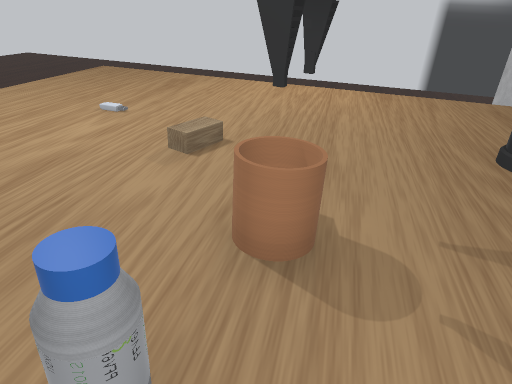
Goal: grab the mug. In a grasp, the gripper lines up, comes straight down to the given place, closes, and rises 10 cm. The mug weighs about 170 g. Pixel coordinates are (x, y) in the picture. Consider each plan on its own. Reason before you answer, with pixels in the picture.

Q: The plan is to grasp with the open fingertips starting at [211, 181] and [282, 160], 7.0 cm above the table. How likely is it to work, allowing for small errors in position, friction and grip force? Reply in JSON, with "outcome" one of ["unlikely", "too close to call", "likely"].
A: Way in: clear.
The fingers overlap it by 0.6 cm from their tips.
Width at the pads: 0.3 cm
Once gripped, the pads press on it about 10° from head-on.
Weight: about 170 g
Center of mass: [276, 198], 3.8 cm horizontally from the middle of where it's gripped
The pads can hold that.
Answer: {"outcome": "likely"}

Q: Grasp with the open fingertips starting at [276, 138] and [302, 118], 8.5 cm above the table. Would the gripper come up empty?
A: Way in: clear.
Between the pads: nothing. They close 0.9 cm short of it.
Answer: Yes.
